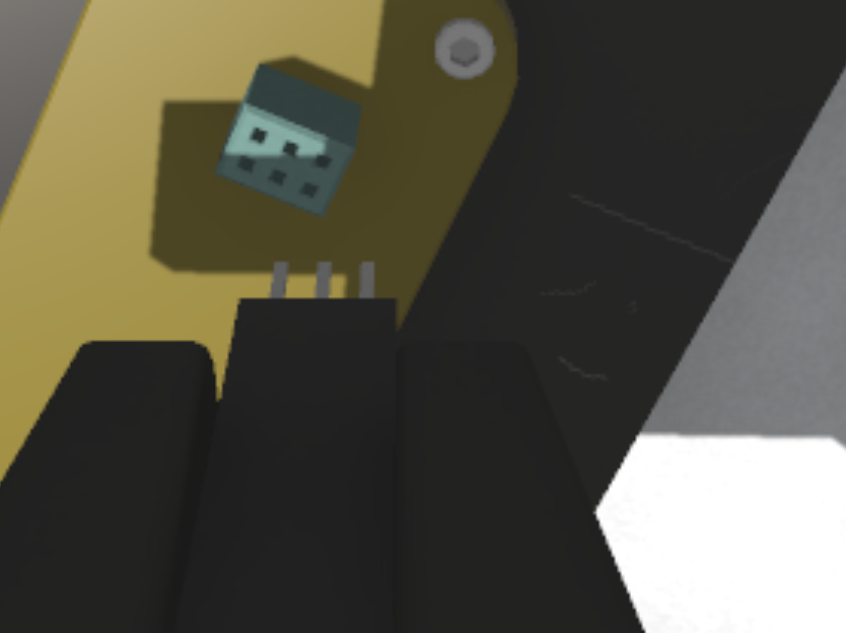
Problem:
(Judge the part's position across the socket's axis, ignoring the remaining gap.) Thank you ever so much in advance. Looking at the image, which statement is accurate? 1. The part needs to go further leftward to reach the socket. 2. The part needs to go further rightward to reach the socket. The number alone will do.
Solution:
1
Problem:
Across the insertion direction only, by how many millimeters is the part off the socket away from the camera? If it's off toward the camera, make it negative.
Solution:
-4 mm
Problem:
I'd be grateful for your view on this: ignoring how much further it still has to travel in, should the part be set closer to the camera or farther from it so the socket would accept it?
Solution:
farther
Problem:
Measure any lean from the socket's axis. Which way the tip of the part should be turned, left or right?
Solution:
It should be turned to the right.
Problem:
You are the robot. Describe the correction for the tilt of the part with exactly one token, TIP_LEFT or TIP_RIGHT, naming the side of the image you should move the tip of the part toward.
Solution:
TIP_RIGHT
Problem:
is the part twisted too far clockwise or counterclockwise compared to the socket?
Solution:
counterclockwise
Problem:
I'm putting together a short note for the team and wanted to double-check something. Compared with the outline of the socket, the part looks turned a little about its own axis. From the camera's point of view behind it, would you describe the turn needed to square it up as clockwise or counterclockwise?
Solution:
Clockwise
